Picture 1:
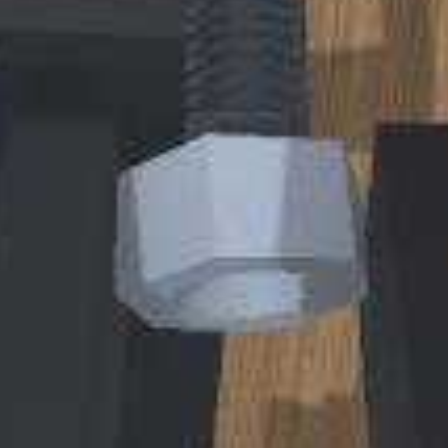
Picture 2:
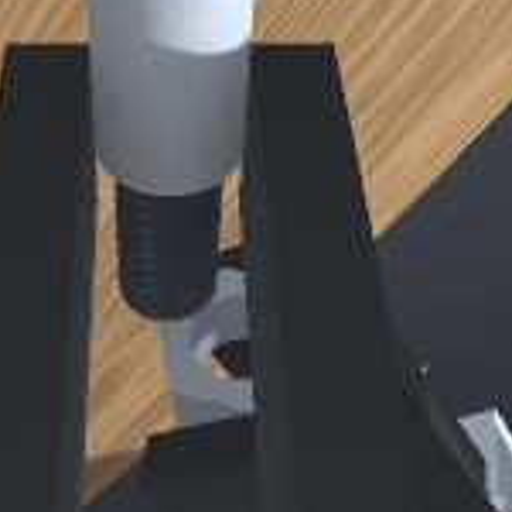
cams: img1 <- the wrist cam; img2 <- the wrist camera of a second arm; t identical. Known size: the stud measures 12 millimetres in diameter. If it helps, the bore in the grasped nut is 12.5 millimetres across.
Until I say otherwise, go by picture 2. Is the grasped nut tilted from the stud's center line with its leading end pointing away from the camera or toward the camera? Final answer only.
Toward
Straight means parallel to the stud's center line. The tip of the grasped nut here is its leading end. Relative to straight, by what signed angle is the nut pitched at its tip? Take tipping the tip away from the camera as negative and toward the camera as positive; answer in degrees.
+4°
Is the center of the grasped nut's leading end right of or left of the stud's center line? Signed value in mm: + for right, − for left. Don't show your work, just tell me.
9
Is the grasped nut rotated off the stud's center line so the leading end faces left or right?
Left
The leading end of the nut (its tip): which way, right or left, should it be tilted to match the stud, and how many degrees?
Right, 5°
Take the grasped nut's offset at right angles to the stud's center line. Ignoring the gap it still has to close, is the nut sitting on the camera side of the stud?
Yes
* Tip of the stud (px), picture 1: x=248, y=139
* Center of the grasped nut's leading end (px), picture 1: x=238, y=181
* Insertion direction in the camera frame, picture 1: [0.01, -0.92, 0.39]
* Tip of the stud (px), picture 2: x=167, y=285
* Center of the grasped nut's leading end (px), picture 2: x=241, y=336
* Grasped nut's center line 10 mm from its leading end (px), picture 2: x=243, y=378
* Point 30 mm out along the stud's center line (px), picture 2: x=166, y=421
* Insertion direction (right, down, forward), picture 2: [0.00, -0.82, -0.58]
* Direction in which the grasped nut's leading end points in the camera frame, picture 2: [-0.09, -0.77, -0.63]
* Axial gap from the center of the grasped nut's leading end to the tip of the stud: 7 mm
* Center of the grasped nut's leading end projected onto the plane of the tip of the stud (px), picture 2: x=245, y=299
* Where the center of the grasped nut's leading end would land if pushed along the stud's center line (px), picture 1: x=238, y=103
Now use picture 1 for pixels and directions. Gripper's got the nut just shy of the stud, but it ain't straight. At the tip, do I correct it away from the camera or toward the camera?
Toward
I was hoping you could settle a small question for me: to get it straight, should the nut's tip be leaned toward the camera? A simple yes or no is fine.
Yes
